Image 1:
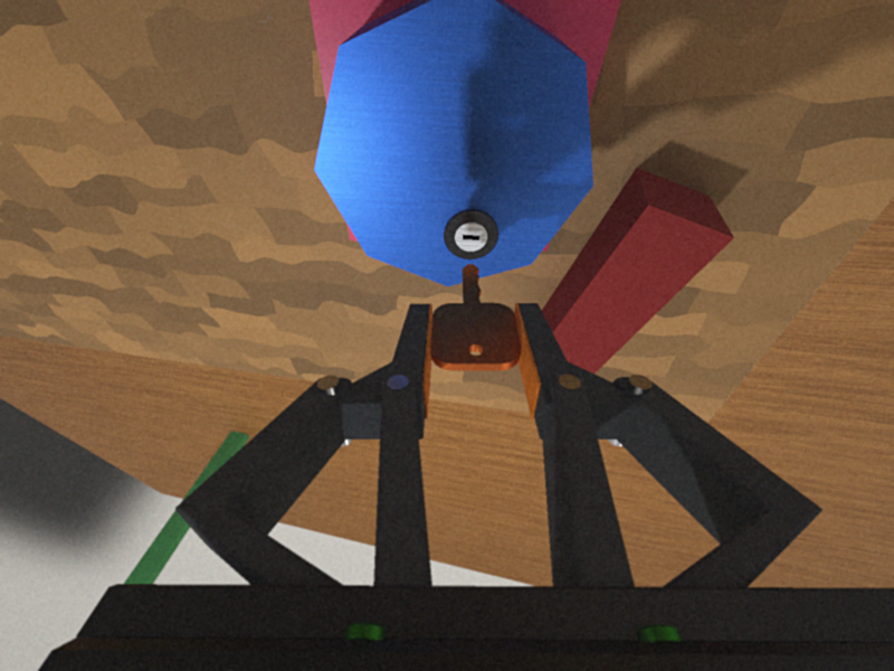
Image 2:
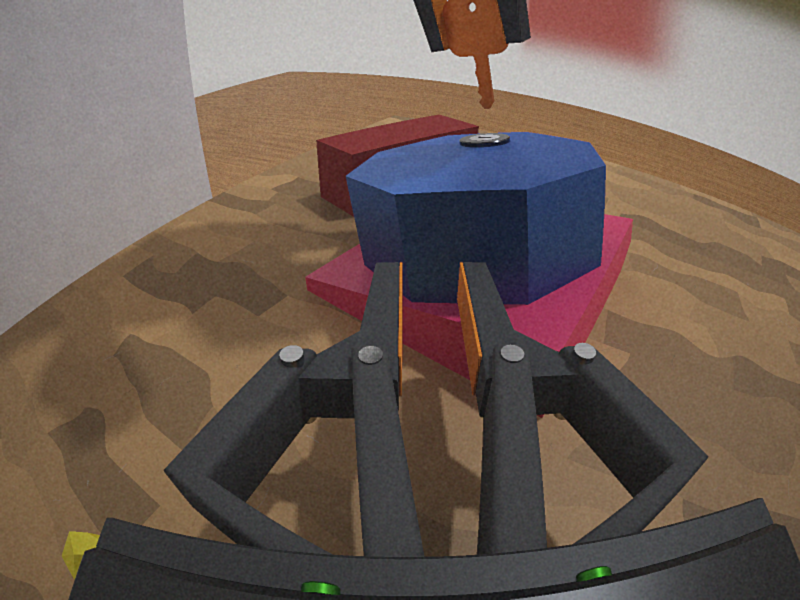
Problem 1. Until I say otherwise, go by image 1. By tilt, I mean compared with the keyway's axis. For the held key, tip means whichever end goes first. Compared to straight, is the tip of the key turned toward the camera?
No
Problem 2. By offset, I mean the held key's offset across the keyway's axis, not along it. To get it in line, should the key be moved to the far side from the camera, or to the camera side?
To the camera side, 4.8 mm.
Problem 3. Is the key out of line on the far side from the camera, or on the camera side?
On the far side from the camera, 4.8 mm.
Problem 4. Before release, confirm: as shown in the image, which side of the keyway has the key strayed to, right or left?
Left
